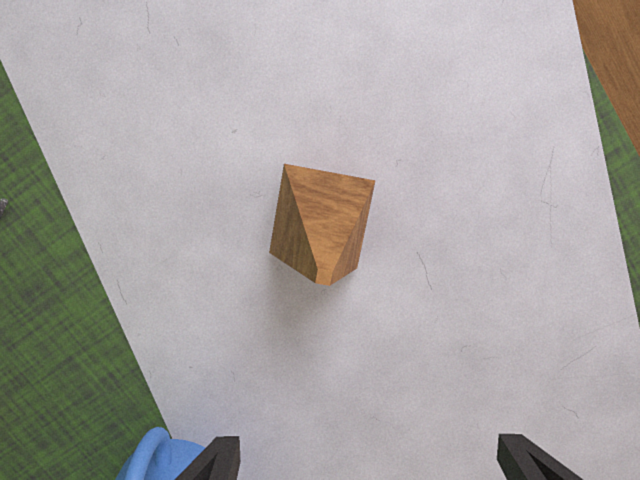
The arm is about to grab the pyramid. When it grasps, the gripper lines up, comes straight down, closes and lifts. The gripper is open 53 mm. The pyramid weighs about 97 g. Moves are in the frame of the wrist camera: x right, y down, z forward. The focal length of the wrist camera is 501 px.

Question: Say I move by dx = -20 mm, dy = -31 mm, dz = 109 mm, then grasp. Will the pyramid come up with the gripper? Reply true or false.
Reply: true

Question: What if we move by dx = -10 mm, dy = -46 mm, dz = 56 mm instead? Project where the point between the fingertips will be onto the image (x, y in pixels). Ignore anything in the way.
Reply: (320, 230)

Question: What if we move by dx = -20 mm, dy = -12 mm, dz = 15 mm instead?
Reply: (277, 372)

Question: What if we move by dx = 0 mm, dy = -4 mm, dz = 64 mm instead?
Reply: (350, 354)

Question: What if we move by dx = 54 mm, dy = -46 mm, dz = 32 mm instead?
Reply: (557, 226)

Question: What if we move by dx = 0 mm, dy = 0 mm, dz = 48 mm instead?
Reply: (353, 382)

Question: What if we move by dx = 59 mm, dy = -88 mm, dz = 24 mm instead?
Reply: (591, 64)

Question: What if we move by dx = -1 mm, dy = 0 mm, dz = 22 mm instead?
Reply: (354, 411)
